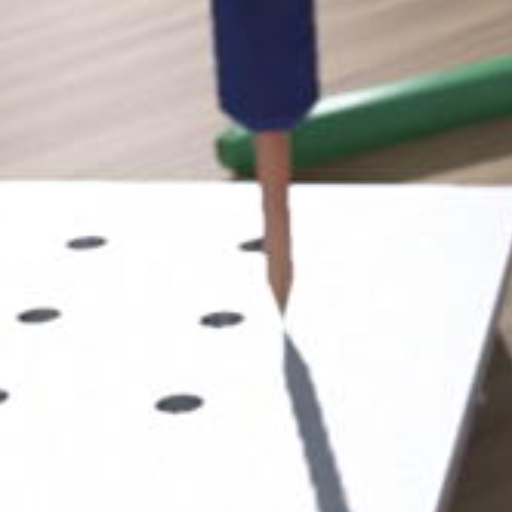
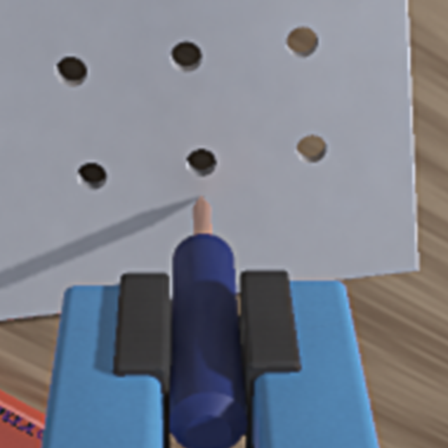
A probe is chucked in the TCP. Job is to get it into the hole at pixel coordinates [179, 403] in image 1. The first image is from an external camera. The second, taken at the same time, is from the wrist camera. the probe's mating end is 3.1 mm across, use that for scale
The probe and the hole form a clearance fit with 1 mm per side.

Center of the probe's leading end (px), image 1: [283, 322]
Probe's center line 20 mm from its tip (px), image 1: [270, 127]
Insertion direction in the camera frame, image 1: [0.08, 0.86, 0.50]
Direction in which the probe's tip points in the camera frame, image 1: [0.08, 0.86, 0.50]
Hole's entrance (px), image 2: [91, 176]
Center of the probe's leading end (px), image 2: [201, 197]
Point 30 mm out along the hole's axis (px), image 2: [77, 262]
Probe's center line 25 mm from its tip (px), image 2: [203, 268]
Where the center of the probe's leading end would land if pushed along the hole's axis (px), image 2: [201, 196]
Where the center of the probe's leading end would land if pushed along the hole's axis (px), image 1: [283, 324]
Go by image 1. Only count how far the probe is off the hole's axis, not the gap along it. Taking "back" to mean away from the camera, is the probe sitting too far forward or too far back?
too far back
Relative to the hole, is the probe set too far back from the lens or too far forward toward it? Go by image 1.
Too far back from the lens, 15.9 mm.
